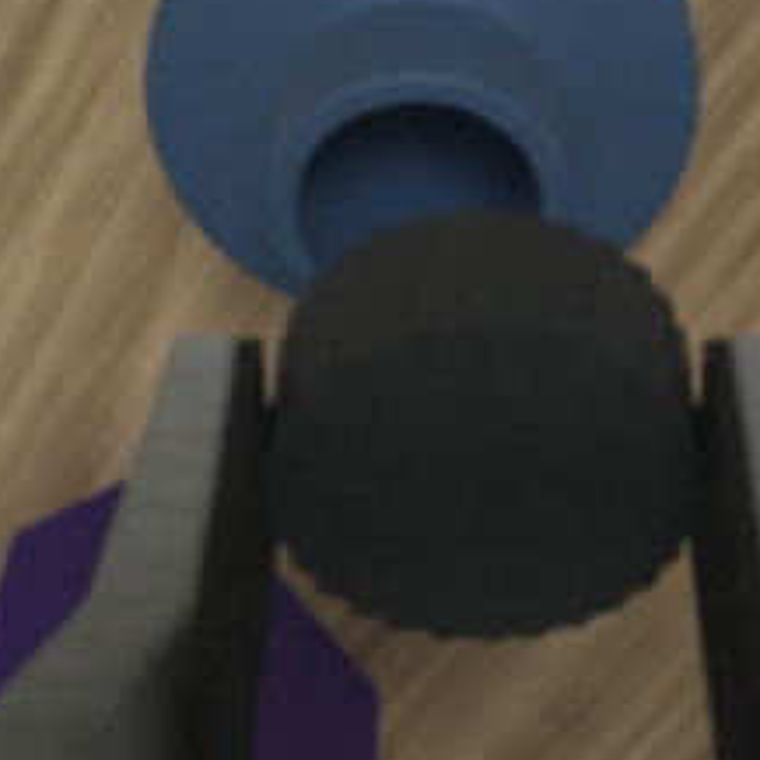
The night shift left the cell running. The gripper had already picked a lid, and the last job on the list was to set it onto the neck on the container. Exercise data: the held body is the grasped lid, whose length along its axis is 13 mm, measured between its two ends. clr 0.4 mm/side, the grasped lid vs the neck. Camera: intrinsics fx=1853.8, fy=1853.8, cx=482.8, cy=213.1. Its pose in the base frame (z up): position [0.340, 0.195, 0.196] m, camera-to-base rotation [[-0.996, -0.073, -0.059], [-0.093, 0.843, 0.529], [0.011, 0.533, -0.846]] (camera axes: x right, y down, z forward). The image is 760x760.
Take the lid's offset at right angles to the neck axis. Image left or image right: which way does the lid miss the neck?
Image right
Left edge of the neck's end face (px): [272, 210]
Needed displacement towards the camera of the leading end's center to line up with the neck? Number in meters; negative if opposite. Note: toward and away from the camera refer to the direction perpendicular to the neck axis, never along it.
0.003
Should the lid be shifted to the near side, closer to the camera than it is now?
Yes
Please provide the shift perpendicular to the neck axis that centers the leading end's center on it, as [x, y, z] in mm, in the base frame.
[5.3, -2.9, 0.0]
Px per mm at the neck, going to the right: 12.3
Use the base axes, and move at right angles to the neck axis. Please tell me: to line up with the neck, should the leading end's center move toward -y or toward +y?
-y
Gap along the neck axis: 0.017 m
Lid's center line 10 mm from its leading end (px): [483, 468]
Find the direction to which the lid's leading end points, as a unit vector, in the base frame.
[0.00, -0.07, -1.00]
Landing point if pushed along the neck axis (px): [480, 245]
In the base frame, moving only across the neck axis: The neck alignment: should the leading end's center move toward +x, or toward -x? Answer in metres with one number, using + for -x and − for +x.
-0.005
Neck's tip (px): [419, 211]
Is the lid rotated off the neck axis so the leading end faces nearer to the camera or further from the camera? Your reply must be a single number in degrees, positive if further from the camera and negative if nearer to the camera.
-4
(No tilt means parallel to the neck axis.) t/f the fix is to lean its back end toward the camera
true
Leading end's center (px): [483, 374]
